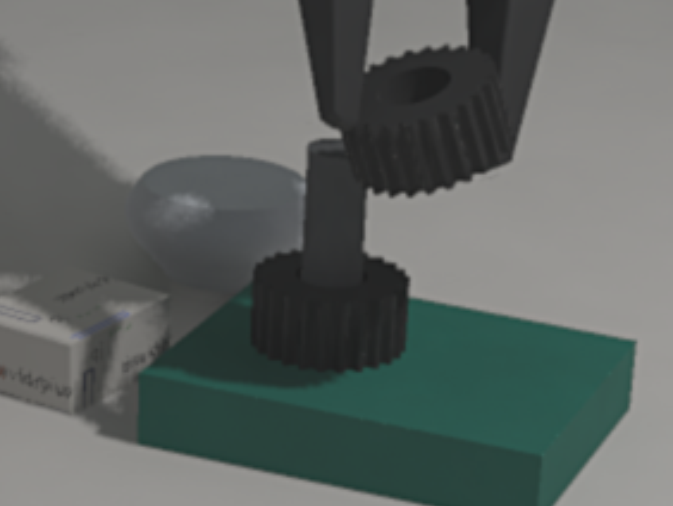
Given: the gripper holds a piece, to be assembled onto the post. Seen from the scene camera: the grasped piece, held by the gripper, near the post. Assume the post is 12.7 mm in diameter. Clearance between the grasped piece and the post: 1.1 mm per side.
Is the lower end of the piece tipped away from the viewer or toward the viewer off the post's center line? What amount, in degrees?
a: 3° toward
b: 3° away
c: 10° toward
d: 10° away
d
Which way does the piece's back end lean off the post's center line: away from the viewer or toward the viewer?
Toward
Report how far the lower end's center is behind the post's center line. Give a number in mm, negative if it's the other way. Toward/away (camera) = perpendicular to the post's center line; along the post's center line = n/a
-22.5
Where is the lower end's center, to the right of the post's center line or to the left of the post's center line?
Right
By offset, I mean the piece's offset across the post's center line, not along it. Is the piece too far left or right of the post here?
right
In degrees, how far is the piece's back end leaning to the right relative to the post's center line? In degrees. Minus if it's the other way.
-18
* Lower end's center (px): (433, 154)
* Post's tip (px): (338, 148)
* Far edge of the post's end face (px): (339, 138)
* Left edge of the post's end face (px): (307, 145)
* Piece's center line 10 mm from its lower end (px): (420, 109)
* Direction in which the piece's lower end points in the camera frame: [0.22, 0.79, 0.57]
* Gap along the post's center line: 7.6 mm
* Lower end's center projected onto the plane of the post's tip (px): (431, 190)
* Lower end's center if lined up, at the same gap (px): (340, 112)
